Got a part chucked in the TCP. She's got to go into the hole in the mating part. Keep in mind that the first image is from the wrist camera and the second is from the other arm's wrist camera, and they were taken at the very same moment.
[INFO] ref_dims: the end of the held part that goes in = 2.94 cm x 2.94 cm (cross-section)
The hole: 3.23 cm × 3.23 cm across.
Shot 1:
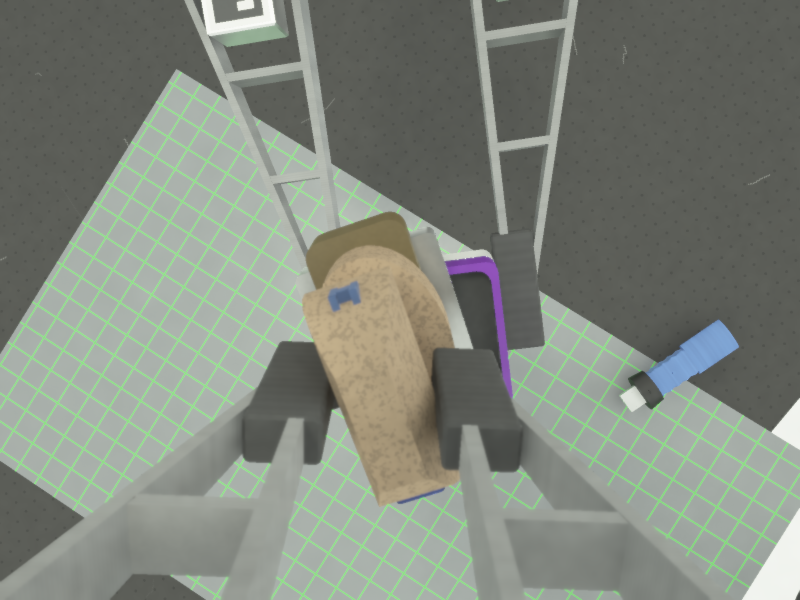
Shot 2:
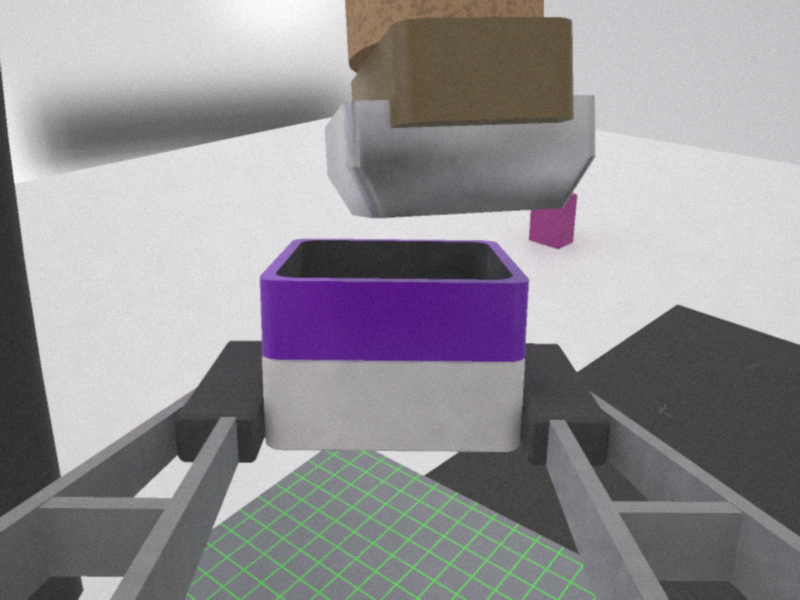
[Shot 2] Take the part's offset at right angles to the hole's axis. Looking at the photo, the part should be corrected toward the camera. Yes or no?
No

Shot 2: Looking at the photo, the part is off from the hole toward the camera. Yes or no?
Yes

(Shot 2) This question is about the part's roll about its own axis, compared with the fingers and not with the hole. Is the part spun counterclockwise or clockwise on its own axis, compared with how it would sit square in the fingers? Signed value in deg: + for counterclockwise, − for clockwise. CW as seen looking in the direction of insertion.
+21

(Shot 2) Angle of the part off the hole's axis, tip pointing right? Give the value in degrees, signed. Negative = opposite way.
+4

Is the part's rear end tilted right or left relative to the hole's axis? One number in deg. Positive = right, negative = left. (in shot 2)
-4

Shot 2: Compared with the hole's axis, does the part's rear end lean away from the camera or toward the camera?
away

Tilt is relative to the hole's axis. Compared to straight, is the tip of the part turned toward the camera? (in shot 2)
Yes

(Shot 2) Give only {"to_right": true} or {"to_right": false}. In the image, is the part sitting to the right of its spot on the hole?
{"to_right": true}

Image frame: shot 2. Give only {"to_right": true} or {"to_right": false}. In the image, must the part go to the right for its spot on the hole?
{"to_right": false}

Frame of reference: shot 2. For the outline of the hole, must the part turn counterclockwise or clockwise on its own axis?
clockwise

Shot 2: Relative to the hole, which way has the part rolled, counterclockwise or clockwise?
counterclockwise
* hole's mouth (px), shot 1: (429, 346)
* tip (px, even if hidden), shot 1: (388, 304)
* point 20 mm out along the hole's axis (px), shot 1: (426, 371)
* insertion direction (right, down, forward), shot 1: [0.07, -0.19, 0.98]
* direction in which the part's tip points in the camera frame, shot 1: [0.00, -0.27, 0.96]
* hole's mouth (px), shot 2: (394, 257)
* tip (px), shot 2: (448, 212)
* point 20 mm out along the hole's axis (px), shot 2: (396, 123)
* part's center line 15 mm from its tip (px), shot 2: (443, 96)
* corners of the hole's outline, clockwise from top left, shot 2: (303, 239), (486, 241), (516, 280), (271, 277)
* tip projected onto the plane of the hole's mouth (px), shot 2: (446, 274)
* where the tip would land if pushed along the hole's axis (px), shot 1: (391, 296)
